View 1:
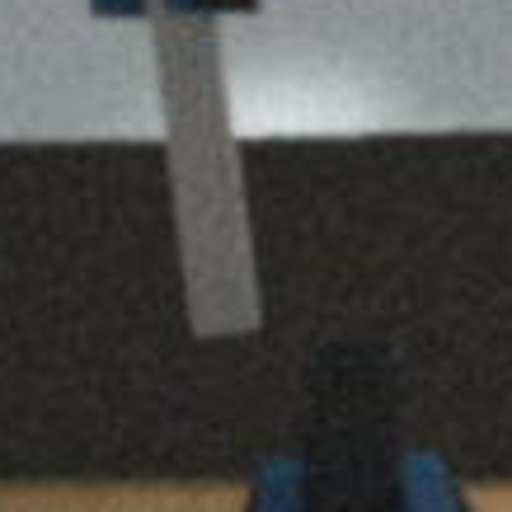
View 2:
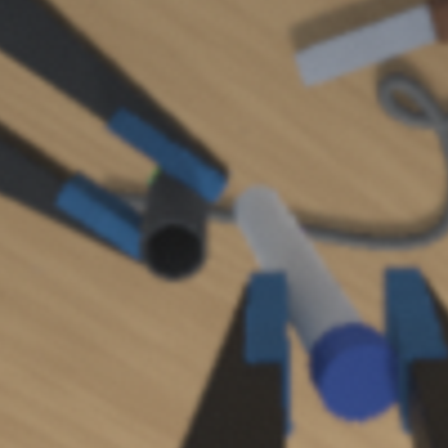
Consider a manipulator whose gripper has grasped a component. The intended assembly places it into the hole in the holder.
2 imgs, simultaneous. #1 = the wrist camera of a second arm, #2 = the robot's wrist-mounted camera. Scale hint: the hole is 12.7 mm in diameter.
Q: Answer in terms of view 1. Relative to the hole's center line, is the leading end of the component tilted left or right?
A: right

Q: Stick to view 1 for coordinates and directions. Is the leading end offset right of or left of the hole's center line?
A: left

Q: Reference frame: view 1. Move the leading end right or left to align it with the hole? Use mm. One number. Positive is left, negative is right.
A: -19.2

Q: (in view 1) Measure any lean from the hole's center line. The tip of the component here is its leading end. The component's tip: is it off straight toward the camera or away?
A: Toward, by 7°.

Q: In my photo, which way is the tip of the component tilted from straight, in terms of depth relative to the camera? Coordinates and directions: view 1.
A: Toward the camera

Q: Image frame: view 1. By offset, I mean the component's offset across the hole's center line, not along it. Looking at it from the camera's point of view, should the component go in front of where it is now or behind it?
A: front

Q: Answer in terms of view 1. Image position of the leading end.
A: (226,331)

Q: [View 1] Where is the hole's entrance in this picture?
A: (350,350)

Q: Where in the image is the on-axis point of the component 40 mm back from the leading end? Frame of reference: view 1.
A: (191,73)

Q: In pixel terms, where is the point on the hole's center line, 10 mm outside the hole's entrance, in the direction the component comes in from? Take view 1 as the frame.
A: (350,284)

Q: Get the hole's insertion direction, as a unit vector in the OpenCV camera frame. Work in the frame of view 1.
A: [0.03, 0.96, 0.29]

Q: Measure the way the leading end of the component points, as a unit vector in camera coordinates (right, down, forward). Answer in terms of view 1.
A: [0.13, 0.98, 0.17]

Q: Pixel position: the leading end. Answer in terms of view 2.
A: (256,207)

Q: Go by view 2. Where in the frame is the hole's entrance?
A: (173,250)

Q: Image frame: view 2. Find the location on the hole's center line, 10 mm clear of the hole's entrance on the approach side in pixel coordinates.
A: (172,269)

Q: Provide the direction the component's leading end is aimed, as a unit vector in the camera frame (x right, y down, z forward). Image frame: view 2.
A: [-0.17, -0.36, 0.92]

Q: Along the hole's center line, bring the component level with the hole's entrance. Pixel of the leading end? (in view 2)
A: (256,204)

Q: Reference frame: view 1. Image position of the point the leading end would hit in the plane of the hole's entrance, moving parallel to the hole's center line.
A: (227,341)

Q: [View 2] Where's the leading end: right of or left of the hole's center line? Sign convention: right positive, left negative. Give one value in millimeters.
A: 18.3

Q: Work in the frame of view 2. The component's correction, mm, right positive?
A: -18.3 mm
